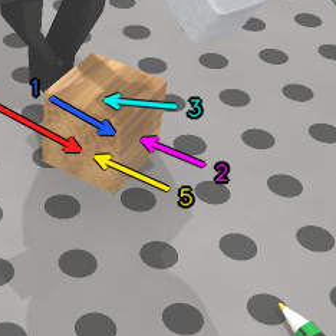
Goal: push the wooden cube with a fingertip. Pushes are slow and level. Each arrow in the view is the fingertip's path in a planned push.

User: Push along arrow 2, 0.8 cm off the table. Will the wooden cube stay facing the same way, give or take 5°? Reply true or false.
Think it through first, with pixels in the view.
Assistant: The push goes from [202, 164] to [143, 140].
In the view, it goes mostly left.
The center of mass is at [103, 122]. Projected to the push's height, it's at [101, 143].
The push's line passes above the center of mass.
Pushing left, above the center of mass, turns it counterclockwise.
Answer: false
